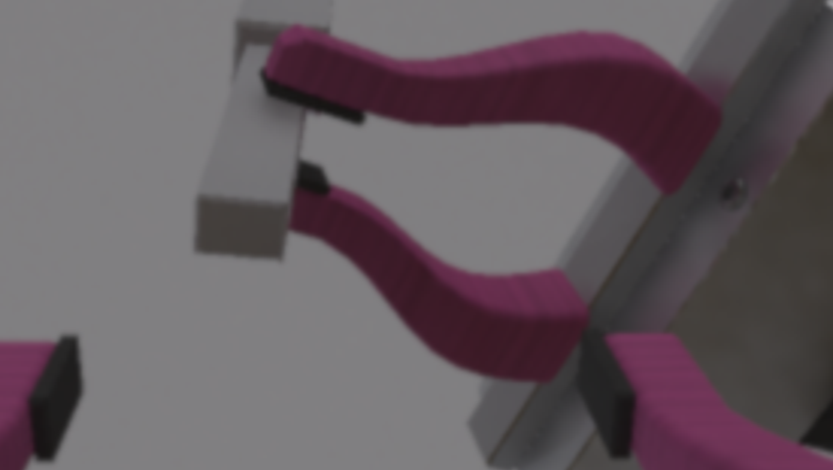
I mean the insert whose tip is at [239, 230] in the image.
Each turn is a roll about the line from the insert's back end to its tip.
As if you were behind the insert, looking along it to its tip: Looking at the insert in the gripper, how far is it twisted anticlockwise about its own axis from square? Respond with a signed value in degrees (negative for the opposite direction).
-19

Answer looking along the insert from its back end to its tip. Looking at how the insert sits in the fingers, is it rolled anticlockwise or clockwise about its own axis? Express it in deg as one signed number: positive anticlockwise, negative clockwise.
-19

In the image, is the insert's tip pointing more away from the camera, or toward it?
Toward

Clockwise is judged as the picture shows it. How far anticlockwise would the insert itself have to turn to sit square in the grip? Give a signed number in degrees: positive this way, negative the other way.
-19

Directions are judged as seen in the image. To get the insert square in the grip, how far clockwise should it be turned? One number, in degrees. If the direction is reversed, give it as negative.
19
